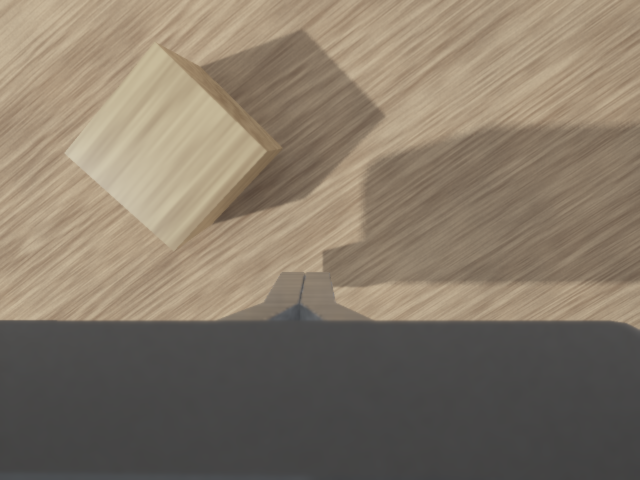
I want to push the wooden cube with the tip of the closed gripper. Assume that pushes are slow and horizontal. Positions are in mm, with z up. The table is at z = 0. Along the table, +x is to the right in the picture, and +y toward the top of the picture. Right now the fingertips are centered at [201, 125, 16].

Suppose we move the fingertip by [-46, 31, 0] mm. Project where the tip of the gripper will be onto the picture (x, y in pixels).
[171, 206]

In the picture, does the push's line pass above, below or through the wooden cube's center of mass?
Below it

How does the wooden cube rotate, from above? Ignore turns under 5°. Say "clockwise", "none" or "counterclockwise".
clockwise
